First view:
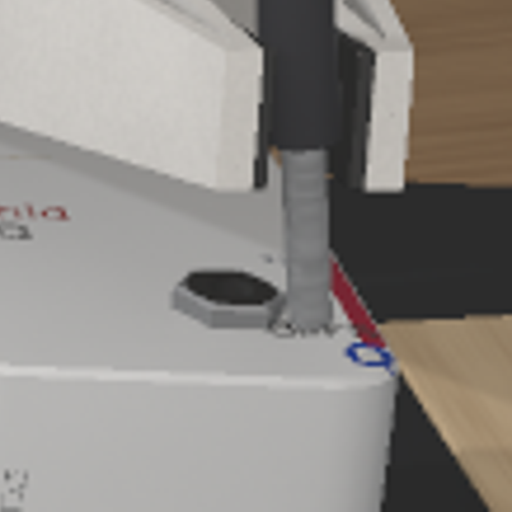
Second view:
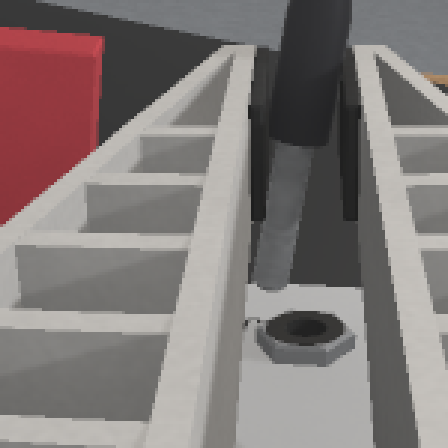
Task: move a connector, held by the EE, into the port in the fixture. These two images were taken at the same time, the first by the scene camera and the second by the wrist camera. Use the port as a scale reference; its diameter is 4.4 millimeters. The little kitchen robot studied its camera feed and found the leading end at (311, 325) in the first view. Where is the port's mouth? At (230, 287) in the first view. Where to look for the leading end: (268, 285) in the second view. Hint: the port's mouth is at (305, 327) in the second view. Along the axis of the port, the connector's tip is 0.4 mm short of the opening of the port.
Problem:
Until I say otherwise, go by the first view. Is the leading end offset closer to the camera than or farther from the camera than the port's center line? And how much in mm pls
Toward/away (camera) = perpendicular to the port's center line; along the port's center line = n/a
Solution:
Closer, 7.5 mm
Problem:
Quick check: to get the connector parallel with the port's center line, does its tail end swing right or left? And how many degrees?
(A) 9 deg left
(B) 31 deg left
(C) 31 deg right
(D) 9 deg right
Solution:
D
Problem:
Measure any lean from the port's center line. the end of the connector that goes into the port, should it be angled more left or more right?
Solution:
left
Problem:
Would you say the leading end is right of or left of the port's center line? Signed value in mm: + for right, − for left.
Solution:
7.6
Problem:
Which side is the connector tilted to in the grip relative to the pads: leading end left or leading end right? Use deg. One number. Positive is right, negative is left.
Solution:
10
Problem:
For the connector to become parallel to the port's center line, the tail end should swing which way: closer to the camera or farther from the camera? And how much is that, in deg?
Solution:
Farther, 3 deg
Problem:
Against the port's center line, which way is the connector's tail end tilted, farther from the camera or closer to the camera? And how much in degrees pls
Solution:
Closer, 3 deg
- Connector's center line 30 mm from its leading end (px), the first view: (295, 8)
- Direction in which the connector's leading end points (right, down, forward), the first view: [0.06, 0.98, 0.21]
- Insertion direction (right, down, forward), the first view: [-0.11, 0.98, 0.17]
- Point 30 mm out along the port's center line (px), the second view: (307, 48)
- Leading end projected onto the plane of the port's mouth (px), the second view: (269, 288)
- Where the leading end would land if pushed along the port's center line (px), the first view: (310, 329)
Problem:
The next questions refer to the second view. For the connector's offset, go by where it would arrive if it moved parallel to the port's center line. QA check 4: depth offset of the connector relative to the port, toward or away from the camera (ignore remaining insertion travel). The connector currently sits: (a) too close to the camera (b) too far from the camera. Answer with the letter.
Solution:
b
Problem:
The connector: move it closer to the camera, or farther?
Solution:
Closer
